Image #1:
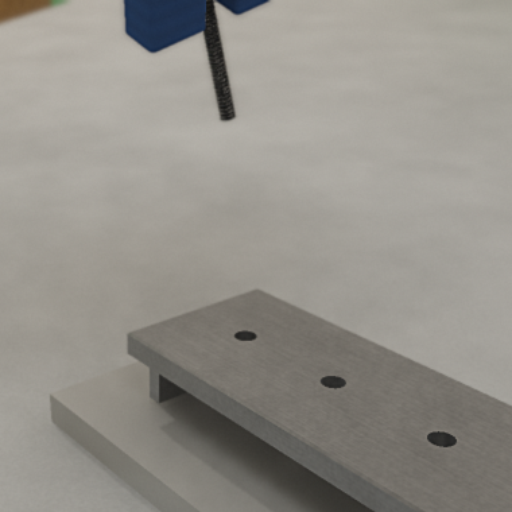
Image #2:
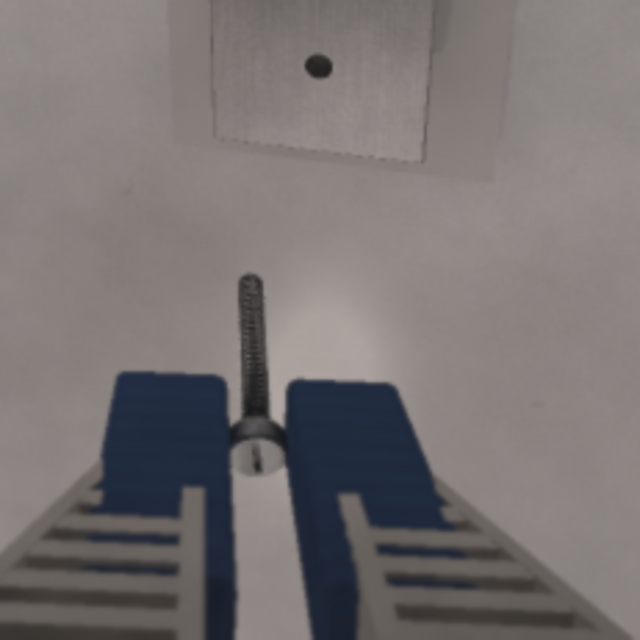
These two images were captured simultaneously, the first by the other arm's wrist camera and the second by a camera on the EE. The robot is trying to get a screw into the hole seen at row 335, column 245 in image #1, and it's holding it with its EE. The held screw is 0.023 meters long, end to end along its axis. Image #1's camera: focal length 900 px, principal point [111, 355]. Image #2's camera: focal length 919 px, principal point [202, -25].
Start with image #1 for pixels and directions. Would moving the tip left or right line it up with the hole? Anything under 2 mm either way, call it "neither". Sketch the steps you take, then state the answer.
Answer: Tip at [228, 118], hole at [245, 335]
Gap along the axis ≈ 37.6 mm
Pushed straight in, it lands at [223, 316]
Its miss has a component of 22.6 px left
Scale that way ≈ 5.41 px/mm
Offset = 22.6 / 5.41 = 4.2 mm
So: Right
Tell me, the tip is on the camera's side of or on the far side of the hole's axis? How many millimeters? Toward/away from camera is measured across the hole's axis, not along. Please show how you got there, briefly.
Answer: Image #1: tip at [228, 118], hole at [245, 335]
Image #2: tip at [250, 282], hole at [318, 66]
Let g be the gap along the axis, d the offset away from image #1's camera, and s the offset to the right in image #1
s ≈ -4.2 mm
In image #1 it looks 37.1 mm out along the axis: 0.89 g + 0.45 d + 0.01 s = 37.1
In image #2 it looks 26.0 mm out along the axis: 0.48 g + 0.78 d - 0.41 s = 26.0
Solving: g = 37.7 mm, d = 7.9 mm
So: Far side, 7.9 mm
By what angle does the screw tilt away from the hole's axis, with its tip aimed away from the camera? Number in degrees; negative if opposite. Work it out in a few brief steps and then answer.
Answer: If it were straight, the screw would be seen about 77° from end-on
It's seen about 70° from end-on
Its rear end leans 77 - 70 = 7° towards the camera, so its tip points away from the camera
So: 7
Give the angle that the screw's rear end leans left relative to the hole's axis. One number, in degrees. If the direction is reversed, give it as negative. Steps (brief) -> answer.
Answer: Tip at [228, 118]
10 mm back along its center line: [217, 61]
If it were straight, that would be at [229, 57]
The difference has a component of 12.3 px left
At about 6.08 px/mm, that's 12.3 / 6.08 = 2.0 mm
Its rear end leans asin(2.0 / 10) = 12° that way, so its tip points right
So: 12
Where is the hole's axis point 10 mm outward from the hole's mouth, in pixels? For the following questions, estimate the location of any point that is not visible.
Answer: [247, 285]
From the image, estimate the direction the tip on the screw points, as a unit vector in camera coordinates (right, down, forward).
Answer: [0.25, 0.80, 0.54]
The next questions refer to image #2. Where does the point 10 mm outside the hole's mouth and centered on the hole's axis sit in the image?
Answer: [308, 100]
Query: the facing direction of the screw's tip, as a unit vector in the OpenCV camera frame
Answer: [0.02, -0.41, 0.91]
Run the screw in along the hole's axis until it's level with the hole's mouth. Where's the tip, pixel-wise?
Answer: [302, 116]
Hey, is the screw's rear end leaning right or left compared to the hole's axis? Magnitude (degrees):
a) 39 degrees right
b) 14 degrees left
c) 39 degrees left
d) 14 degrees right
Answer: d
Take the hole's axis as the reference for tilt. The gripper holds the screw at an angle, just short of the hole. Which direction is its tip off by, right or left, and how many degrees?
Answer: Left, 14 degrees
